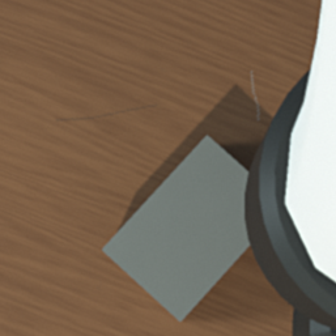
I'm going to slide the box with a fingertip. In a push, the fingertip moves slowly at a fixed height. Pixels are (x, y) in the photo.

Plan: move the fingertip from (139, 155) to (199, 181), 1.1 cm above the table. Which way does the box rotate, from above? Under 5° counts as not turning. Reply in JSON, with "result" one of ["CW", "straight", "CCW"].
{"result": "CW"}
